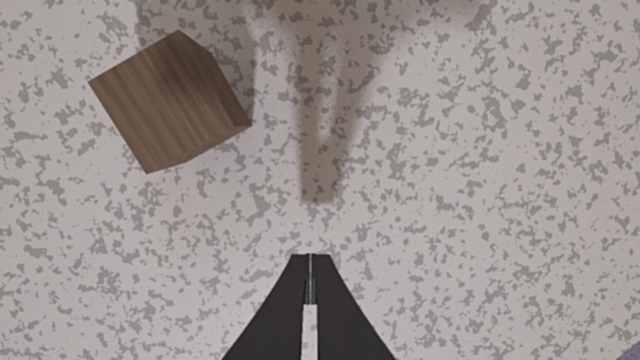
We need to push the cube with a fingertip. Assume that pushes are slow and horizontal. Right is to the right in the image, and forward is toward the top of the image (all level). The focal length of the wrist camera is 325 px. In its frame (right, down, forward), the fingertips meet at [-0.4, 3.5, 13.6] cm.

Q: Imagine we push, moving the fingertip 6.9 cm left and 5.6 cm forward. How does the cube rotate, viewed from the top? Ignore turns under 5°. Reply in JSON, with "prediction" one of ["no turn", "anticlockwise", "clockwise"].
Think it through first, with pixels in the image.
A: The push goes from [310, 264] to [131, 128].
In the image, it goes mostly left.
The center of mass is at [182, 107]. Projected to the push's height, it's at [174, 106].
The push's line passes below the center of mass.
Pushing left, below the center of mass, turns it clockwise.
Answer: {"prediction": "clockwise"}
